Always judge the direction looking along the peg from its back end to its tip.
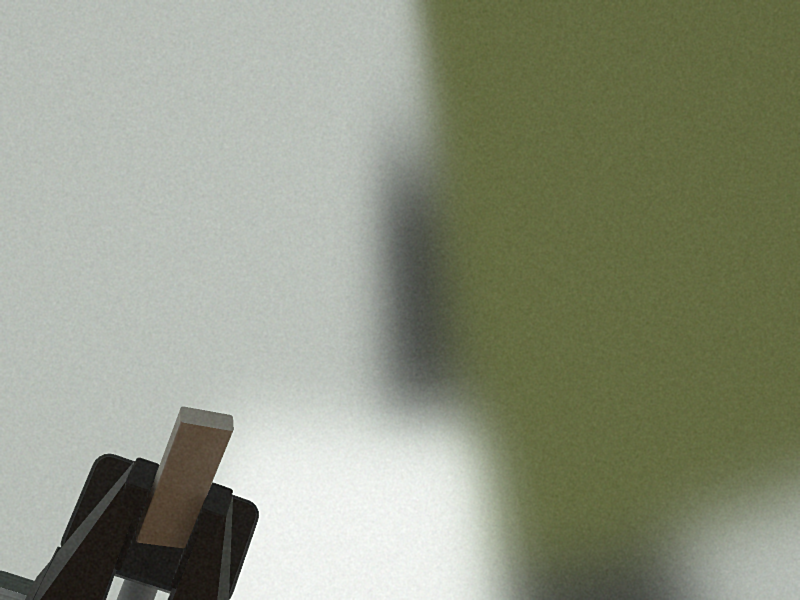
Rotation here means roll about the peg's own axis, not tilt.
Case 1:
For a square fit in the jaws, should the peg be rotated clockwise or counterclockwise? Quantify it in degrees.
counterclockwise, 14.5°
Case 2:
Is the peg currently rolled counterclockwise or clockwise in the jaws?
clockwise
